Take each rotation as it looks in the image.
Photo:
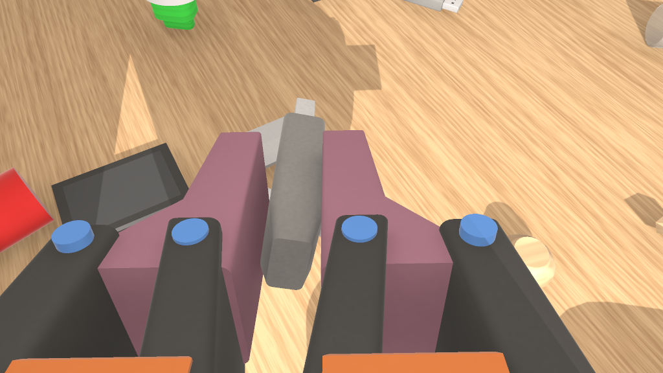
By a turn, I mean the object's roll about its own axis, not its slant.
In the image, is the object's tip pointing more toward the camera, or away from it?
Away
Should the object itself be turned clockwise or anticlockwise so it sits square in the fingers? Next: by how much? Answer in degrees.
Anticlockwise, 12°
